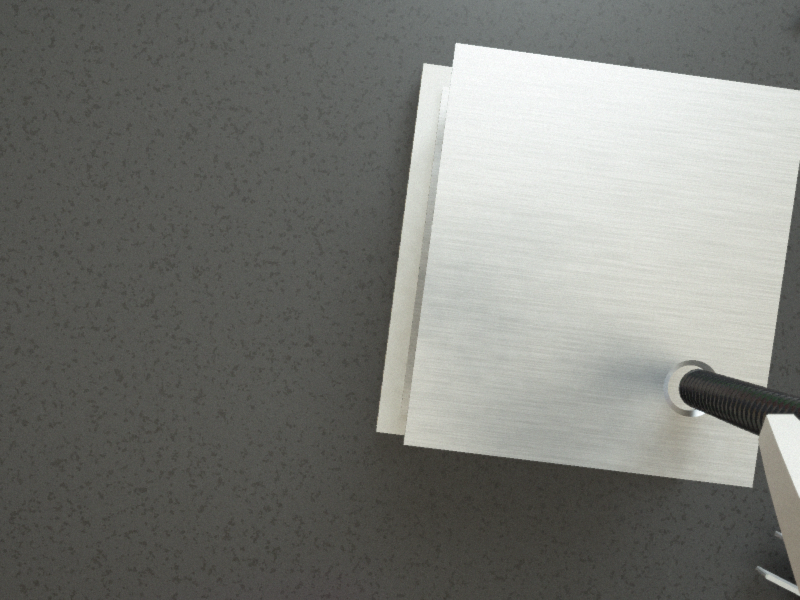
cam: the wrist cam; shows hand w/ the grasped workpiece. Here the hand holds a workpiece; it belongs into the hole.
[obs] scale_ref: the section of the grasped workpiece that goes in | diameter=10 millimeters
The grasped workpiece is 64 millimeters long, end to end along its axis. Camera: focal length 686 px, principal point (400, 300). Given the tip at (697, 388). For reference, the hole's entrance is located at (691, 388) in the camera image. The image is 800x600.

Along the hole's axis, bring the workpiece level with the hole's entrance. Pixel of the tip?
(691, 386)
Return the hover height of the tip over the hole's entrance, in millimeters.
3.2
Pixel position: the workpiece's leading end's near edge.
(679, 382)
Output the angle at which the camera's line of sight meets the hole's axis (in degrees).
26
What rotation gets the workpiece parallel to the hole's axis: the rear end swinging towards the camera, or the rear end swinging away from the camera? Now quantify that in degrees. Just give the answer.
0°
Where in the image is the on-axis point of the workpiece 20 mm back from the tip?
(739, 403)
